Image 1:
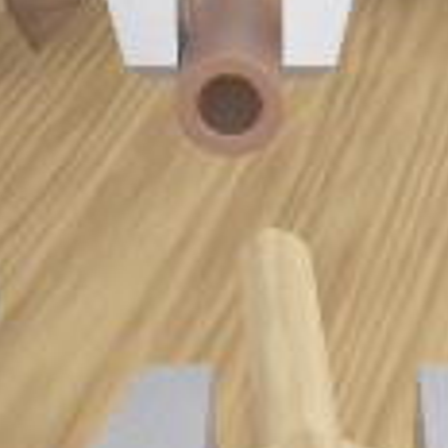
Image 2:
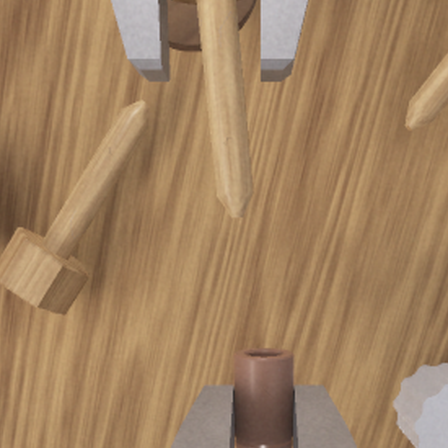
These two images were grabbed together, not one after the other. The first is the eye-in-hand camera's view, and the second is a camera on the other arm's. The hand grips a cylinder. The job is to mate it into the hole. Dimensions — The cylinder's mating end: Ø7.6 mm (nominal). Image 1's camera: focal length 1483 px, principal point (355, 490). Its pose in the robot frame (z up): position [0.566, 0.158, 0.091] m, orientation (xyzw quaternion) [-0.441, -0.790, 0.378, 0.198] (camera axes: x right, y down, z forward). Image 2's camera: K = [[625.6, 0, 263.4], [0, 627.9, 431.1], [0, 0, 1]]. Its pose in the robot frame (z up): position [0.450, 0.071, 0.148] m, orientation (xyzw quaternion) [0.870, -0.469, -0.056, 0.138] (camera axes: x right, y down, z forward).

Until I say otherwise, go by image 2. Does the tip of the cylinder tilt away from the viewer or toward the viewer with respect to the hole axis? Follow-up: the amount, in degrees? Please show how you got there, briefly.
If it were straight, the cylinder would be seen about 91° from end-on
It's seen about 96° from end-on
Its back end leans 96 - 91 = 5° away from the viewer, so its tip points toward the viewer
Answer: Toward, 5°
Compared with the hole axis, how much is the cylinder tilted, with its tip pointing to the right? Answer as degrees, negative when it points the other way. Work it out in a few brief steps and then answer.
Tip at (237, 217)
30 mm back along its center line: (221, 58)
If it were straight, that would be at (235, 53)
The difference has a component of 14.3 px to the left
At about 5.13 px/mm, that's 14.3 / 5.13 = 2.8 mm
Its back end leans asin(2.8 / 30) = 5° that way, so its tip points to the right
Answer: 5
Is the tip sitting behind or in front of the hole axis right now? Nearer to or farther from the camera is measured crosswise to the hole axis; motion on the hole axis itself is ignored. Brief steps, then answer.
Image 2: tip at (237, 217), hole at (263, 352)
Image 1: tip at (270, 236), hole at (229, 107)
Let g be the gap along the axis, d the offset away from image 2's camera, and s the offset to the right in image 2
s ≈ -5.4 mm
In image 2 it looks 27.7 mm out along the axis: 0.98 g + 0.18 d = 27.7
In image 1 it looks 12.8 mm out along the axis: 0.42 g + 0.9 d + 0.14 s = 12.8
Solving: g = 27.9 mm, d = 2.0 mm
Answer: Behind
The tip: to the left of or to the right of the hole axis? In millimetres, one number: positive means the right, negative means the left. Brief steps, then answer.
Tip at (237, 217), hole at (263, 352)
Gap along the axis ≈ 27.8 mm
Pushed straight in, it lands at (239, 351)
Its miss has a component of 24.6 px to the left
Scale that way ≈ 4.55 px/mm
Offset = 24.6 / 4.55 = 5.4 mm
Answer: -5.4
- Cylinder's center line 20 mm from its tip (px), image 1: (286, 352)
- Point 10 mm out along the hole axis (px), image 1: (226, 144)
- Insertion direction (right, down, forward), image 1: [-0.03, -0.63, 0.78]
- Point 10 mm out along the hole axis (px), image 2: (263, 306)
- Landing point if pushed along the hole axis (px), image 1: (274, 123)
